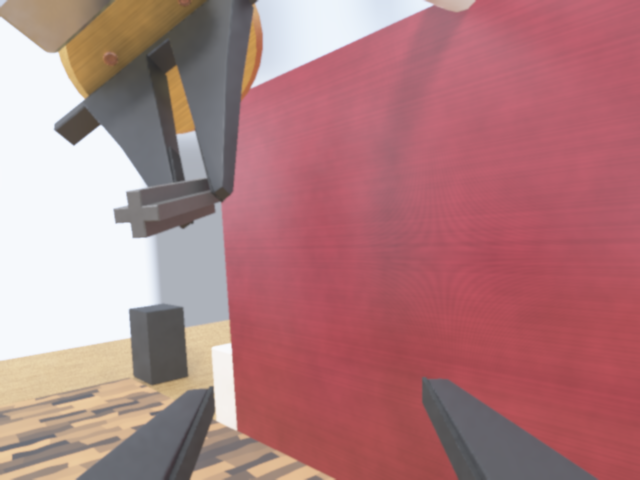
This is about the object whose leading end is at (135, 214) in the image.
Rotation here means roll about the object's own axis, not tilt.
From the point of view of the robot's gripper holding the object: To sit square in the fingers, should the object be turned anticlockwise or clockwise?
clockwise
